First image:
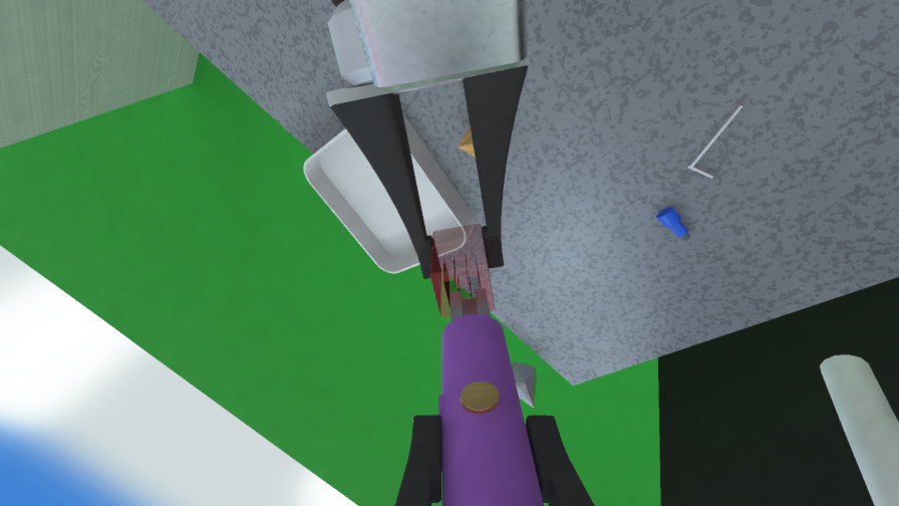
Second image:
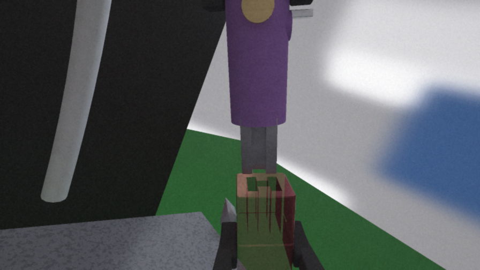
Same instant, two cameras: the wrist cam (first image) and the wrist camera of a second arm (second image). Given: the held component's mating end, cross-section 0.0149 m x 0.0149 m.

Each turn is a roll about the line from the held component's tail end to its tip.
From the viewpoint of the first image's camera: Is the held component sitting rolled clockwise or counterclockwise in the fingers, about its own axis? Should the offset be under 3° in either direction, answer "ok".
counterclockwise
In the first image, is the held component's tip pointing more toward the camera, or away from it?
away
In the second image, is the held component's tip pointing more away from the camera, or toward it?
away
